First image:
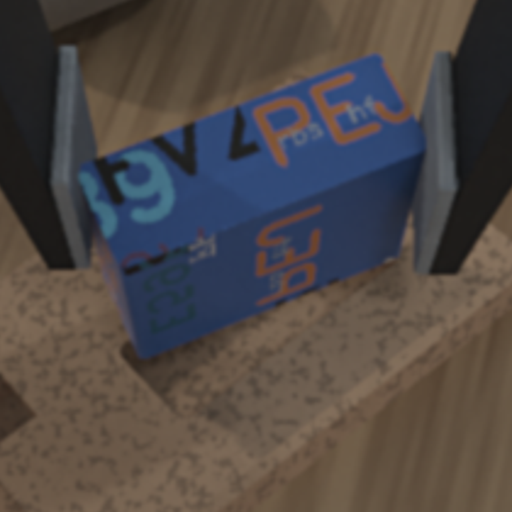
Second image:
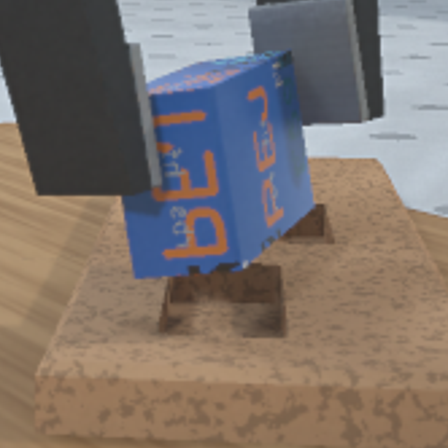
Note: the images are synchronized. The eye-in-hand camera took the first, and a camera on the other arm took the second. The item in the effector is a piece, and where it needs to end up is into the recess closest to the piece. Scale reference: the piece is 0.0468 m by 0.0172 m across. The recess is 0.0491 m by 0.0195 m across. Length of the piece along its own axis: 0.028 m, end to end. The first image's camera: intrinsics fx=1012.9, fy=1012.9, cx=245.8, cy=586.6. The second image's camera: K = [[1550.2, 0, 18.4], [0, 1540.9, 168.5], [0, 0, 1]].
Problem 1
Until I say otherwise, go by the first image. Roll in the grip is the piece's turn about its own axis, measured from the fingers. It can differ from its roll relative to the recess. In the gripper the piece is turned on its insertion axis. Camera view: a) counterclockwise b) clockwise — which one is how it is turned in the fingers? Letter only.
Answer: a
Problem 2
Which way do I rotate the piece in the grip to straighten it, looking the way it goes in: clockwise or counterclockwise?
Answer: clockwise
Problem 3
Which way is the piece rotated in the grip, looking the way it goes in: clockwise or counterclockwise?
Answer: counterclockwise
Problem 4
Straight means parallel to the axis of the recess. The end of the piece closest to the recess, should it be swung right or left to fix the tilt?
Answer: It should be swung right.
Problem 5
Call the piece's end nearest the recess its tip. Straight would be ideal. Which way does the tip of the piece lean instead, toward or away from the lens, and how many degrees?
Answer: Away from the lens, 8°
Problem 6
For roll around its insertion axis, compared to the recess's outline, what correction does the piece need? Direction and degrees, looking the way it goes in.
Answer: Counterclockwise 16°
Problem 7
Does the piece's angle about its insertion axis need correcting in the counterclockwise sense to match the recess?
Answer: Yes.
